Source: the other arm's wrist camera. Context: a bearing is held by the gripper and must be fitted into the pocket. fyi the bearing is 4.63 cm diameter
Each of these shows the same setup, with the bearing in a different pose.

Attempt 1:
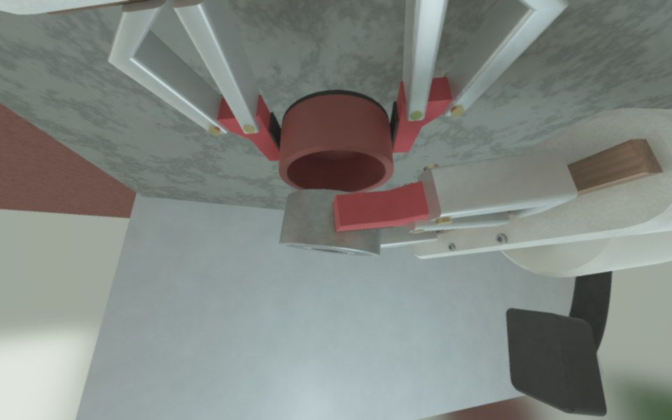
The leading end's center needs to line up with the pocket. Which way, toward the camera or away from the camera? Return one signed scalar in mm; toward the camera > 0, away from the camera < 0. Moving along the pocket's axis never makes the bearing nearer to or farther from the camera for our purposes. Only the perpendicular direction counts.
5.2
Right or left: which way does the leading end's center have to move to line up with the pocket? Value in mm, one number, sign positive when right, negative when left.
0.9
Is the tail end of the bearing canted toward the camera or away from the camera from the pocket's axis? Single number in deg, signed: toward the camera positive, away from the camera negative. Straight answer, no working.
-2
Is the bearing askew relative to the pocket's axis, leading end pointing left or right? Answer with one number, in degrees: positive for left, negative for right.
-7

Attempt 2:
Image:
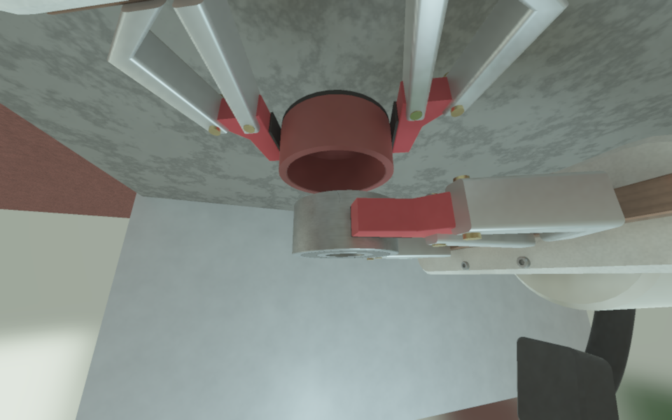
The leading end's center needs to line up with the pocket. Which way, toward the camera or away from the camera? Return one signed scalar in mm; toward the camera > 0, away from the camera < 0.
2.0
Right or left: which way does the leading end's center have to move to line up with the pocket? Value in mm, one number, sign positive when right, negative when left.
-3.3
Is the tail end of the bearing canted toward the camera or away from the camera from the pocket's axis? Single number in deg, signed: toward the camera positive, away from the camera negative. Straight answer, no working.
0
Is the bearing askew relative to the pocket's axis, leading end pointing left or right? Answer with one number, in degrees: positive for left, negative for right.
0
